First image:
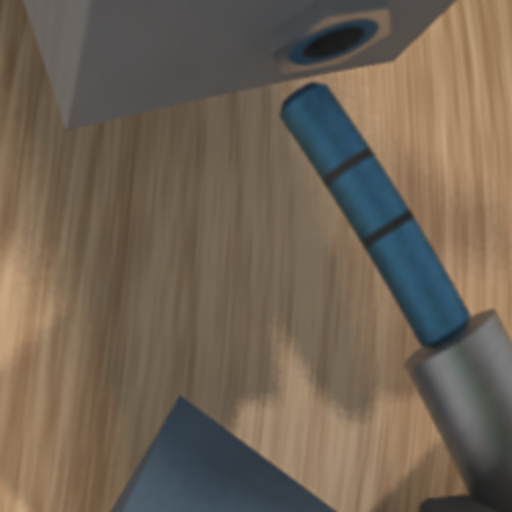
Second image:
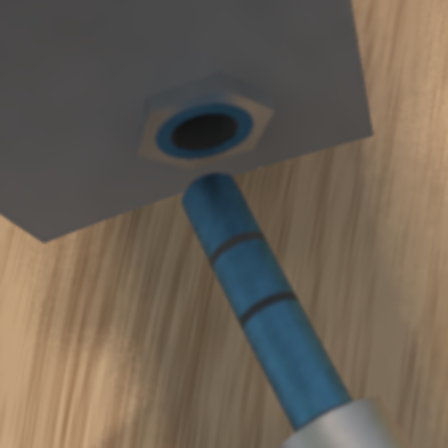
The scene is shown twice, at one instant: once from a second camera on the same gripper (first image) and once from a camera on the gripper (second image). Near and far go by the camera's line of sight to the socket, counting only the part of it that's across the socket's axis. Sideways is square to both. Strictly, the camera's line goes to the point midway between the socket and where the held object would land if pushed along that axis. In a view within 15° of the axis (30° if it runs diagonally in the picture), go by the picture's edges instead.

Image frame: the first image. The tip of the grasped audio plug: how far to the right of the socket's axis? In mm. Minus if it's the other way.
-6
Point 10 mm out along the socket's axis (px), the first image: [371, 133]
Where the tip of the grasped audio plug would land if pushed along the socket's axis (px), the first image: [290, 74]
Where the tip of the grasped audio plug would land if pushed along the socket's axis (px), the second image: [202, 168]
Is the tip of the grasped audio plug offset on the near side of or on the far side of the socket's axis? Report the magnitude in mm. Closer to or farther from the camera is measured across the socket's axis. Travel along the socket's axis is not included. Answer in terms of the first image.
Far side, 5 mm
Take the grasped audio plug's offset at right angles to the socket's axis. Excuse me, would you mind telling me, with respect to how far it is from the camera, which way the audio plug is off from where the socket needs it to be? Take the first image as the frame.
Too far from the camera
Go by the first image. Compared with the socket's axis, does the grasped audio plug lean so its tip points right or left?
Left
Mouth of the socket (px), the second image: [204, 132]
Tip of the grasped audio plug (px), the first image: [298, 94]
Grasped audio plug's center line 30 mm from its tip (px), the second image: [330, 427]
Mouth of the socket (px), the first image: [333, 42]
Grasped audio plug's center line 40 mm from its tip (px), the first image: [491, 419]
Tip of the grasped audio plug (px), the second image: [205, 186]
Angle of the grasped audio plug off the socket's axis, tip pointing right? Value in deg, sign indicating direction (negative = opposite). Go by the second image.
-12.7
